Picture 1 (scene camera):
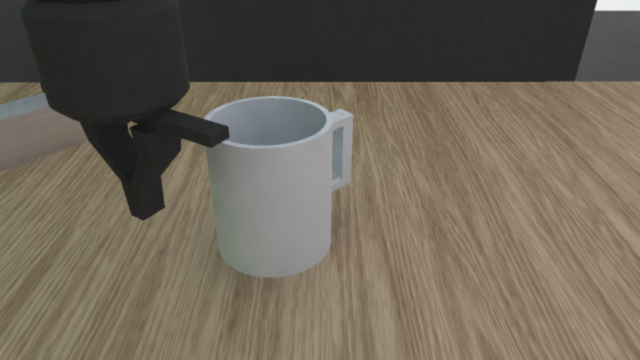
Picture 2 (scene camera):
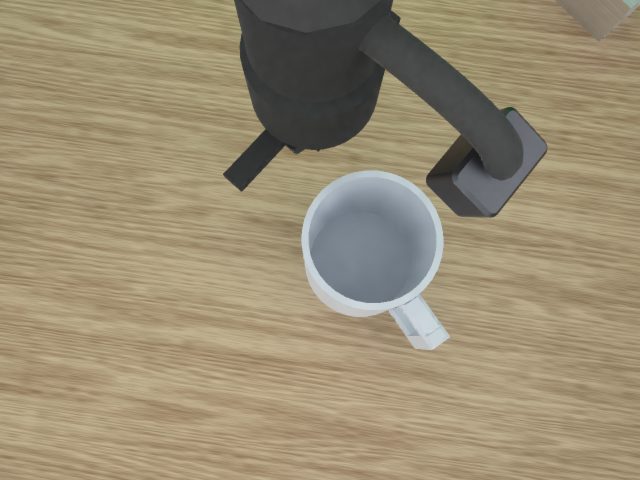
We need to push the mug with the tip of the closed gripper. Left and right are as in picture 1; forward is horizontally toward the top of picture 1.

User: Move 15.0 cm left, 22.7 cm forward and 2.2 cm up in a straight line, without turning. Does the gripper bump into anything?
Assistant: No
